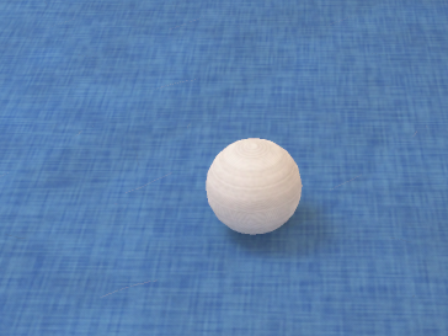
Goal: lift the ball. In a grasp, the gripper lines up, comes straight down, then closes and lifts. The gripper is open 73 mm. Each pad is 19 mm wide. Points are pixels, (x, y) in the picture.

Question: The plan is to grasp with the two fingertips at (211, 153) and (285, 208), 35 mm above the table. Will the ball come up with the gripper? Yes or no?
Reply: Yes
